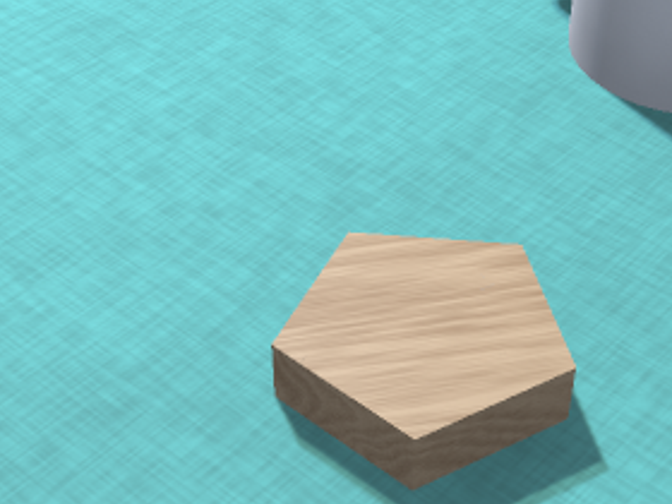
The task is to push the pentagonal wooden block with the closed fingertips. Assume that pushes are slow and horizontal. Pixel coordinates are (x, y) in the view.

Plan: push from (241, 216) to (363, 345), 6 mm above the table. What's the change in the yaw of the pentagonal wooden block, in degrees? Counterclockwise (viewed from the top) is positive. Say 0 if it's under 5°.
13
